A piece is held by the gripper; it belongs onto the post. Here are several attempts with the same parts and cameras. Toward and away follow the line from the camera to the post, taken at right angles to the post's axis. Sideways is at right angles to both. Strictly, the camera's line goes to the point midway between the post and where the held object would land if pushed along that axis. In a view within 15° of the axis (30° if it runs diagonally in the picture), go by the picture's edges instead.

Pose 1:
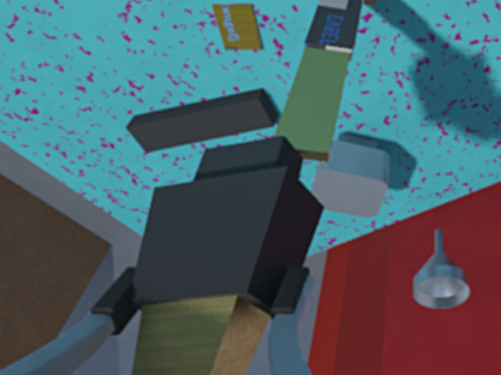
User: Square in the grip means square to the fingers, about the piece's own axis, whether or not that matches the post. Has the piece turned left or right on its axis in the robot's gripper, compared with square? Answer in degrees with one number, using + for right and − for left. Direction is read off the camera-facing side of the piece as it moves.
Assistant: -15
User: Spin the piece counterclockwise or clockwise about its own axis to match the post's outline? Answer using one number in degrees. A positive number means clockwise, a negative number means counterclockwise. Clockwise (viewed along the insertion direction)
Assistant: 26
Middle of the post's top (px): (299, 156)

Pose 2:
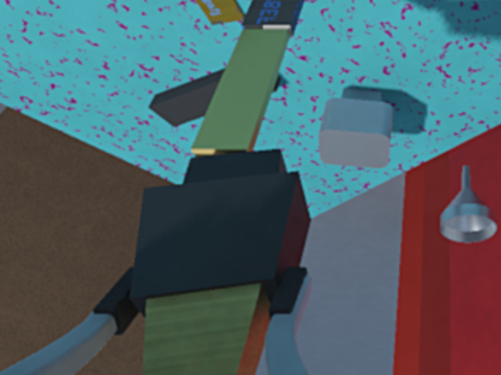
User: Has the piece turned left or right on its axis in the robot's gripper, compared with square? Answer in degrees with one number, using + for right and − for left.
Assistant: 1
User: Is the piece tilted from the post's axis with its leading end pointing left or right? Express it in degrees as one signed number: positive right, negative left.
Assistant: -5
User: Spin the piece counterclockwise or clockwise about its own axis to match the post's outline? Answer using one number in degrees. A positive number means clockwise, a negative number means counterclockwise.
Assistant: -1
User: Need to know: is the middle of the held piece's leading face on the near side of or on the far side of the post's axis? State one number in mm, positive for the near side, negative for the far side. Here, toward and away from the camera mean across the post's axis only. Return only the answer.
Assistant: 5
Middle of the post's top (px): (220, 155)

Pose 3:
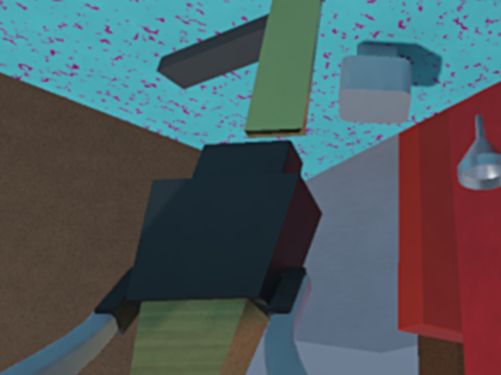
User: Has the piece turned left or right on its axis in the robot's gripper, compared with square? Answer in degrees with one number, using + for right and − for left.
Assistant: -5
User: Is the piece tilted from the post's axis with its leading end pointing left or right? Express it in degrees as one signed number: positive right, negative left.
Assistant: 4
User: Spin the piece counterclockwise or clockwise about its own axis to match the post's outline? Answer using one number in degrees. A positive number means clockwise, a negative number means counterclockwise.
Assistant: 5
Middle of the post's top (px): (274, 135)

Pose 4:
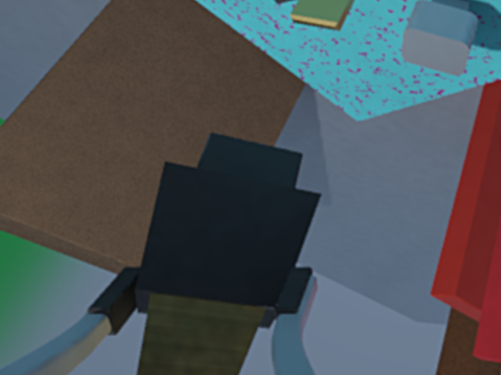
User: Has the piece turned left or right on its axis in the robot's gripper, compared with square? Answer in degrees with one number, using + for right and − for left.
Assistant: 23
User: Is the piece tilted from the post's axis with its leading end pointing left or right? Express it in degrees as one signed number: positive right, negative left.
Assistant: -9
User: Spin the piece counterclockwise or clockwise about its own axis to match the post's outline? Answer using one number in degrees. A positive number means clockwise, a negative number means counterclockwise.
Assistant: -23
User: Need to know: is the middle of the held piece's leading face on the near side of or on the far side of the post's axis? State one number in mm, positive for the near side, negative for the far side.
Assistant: -3
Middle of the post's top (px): (313, 24)

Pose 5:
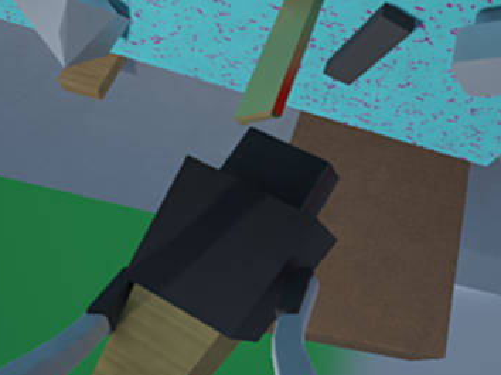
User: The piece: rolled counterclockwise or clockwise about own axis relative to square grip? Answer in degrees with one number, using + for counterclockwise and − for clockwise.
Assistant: 2
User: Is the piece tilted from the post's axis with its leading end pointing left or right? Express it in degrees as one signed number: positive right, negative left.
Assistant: 14
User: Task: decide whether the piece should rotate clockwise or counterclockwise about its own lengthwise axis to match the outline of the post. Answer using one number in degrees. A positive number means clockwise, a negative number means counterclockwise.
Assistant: -29
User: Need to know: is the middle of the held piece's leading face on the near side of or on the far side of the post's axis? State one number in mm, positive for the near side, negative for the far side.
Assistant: 18
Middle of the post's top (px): (255, 120)

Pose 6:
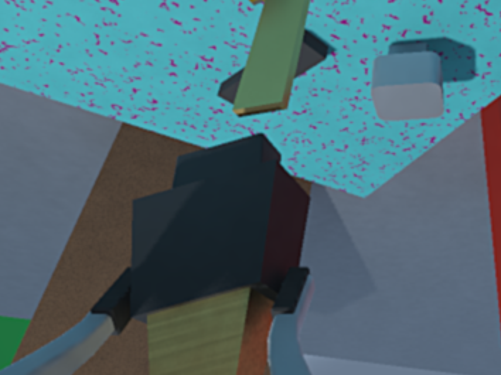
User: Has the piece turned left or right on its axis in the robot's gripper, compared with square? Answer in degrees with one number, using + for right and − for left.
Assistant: -12
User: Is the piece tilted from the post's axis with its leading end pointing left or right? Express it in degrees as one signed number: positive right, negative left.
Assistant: -8
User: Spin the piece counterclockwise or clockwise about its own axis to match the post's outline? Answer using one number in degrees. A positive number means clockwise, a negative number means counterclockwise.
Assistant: -1
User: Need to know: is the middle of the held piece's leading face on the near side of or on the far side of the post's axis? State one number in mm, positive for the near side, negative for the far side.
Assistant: 3
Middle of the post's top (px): (259, 112)
